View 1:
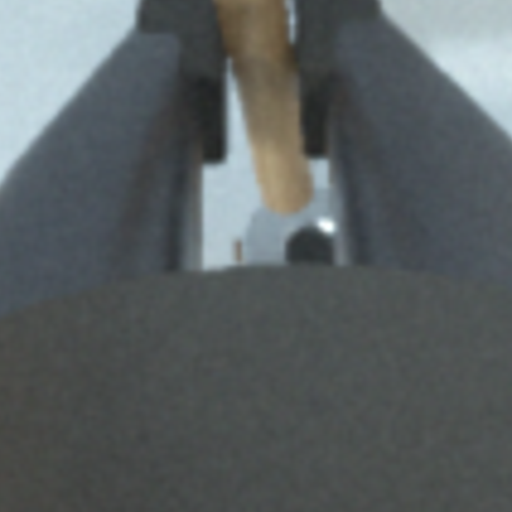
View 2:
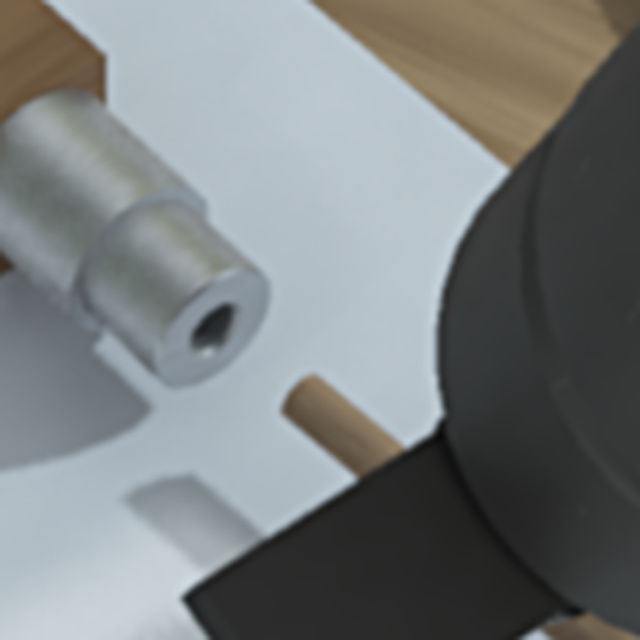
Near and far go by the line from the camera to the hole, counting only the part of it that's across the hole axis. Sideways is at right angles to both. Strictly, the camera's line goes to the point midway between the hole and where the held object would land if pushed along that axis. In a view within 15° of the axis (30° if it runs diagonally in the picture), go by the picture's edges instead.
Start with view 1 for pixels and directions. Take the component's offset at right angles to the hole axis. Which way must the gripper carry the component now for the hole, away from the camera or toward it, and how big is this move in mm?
Toward the camera, 2.6 mm.
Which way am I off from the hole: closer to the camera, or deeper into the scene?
Deeper into the scene.
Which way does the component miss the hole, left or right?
left
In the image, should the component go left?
No
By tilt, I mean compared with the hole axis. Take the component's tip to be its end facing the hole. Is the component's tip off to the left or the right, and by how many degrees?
The right, 3°
